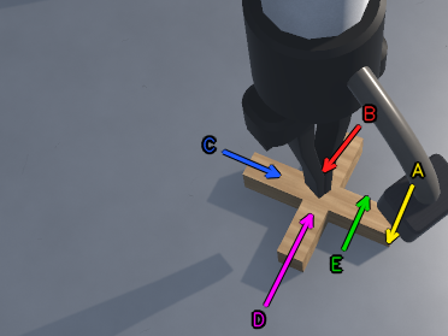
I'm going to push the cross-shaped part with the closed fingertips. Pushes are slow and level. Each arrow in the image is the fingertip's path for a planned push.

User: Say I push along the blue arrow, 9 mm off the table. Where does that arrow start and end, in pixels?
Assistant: From (224, 151) to (278, 175)

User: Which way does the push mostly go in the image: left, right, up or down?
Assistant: right

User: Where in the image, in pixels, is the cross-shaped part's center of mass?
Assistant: (321, 199)

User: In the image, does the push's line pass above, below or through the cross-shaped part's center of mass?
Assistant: Through it

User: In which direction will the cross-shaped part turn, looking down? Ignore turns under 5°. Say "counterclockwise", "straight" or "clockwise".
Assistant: straight
